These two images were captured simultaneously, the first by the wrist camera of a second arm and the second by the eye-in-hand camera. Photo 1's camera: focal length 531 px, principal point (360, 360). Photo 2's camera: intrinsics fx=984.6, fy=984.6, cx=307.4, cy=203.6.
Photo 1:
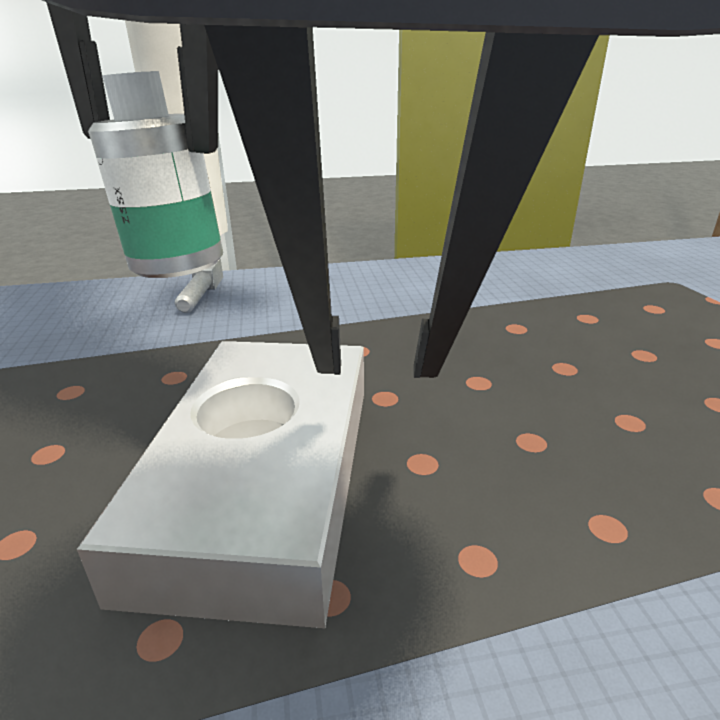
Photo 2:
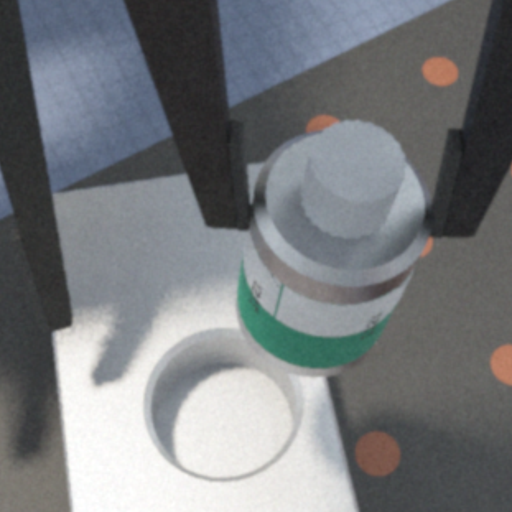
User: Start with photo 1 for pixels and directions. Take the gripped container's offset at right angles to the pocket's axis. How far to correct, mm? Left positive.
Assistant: -15.5 mm
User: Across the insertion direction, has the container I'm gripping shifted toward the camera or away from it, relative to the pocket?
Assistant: It has shifted away from the camera.
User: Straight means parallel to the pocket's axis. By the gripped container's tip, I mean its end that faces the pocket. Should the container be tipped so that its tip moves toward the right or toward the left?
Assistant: Its tip should move toward the left.
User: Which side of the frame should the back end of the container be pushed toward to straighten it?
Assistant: Right
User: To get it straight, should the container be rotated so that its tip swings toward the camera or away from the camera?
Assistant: Away from the camera
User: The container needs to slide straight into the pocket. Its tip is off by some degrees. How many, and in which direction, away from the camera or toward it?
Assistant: 2 degrees, toward the camera.
